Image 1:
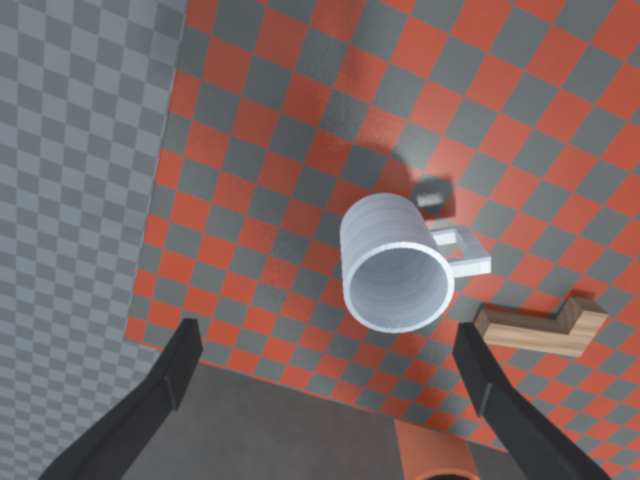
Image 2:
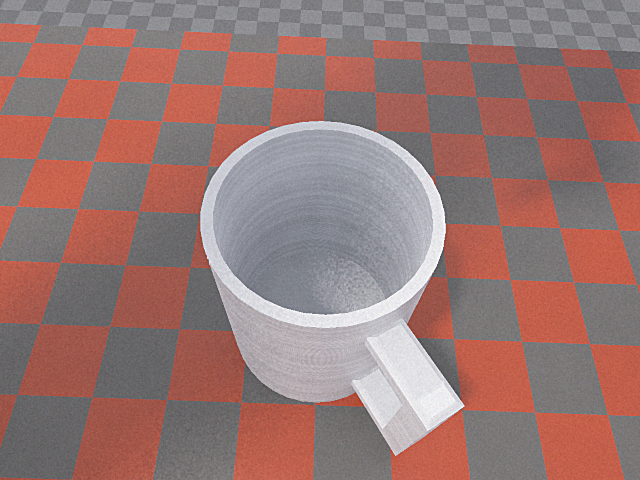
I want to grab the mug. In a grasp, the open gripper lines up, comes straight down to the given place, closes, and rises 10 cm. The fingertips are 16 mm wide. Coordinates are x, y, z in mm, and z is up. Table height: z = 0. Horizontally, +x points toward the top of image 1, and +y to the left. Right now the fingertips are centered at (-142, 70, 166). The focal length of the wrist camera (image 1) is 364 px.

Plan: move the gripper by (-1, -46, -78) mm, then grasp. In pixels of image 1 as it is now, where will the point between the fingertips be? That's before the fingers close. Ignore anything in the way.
(406, 245)

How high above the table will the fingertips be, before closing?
88 mm

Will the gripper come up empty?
Yes

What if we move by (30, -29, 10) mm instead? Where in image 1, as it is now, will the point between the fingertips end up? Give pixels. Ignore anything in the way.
(417, 287)

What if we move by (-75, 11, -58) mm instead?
(308, 364)

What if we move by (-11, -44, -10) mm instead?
(429, 341)

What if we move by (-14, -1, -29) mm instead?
(329, 317)
